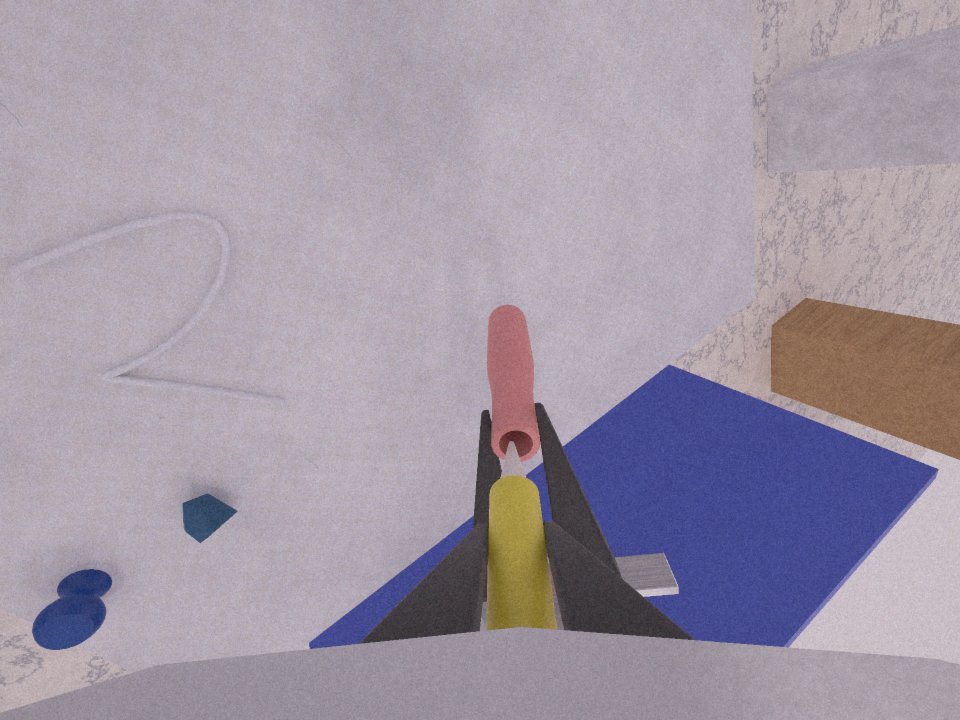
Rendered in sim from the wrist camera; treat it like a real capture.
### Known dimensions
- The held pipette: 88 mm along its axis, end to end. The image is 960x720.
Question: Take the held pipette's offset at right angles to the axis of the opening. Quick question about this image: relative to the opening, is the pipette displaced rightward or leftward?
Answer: It's displaced leftward.

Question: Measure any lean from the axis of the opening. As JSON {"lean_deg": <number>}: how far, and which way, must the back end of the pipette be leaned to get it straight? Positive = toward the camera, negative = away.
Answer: {"lean_deg": -4}

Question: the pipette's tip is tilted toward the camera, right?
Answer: no

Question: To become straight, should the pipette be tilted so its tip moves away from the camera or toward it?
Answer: It should be tilted so its tip moves toward the camera.
